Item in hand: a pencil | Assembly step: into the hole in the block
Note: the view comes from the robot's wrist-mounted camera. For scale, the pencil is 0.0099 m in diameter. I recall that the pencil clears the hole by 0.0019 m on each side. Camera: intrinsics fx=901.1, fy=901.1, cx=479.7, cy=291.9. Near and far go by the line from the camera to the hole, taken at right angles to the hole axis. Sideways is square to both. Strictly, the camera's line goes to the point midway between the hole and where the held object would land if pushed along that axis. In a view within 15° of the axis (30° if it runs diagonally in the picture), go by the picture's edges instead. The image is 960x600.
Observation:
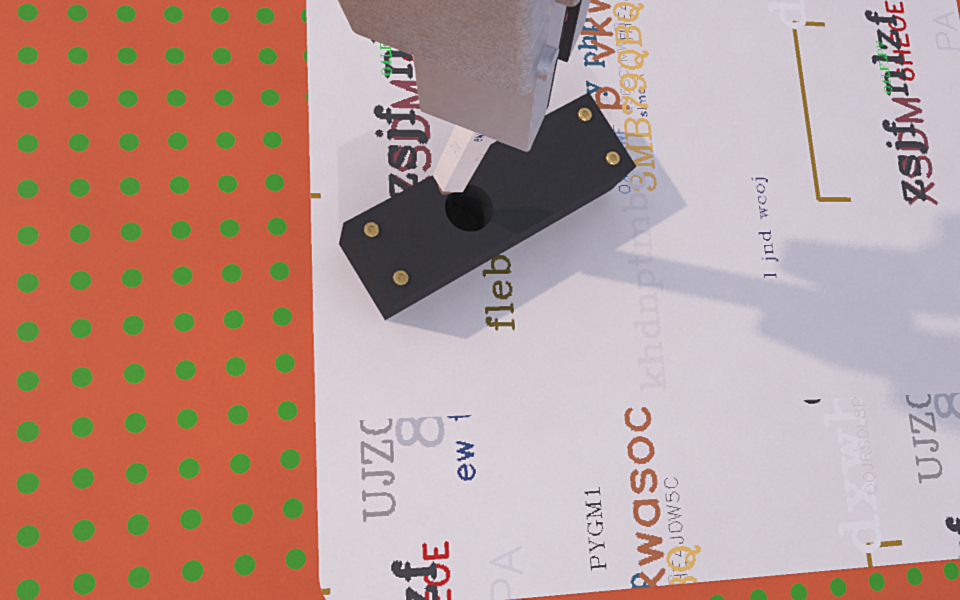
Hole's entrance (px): [469, 207]
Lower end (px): [442, 193]
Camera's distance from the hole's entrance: 25.0 cm
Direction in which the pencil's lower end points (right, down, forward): [-0.21, 0.23, 0.95]
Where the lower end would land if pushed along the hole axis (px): [437, 203]
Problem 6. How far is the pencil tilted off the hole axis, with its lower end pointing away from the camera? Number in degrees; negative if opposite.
-1
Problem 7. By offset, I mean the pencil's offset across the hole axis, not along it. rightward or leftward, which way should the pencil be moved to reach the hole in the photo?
rightward
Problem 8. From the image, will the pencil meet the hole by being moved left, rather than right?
No
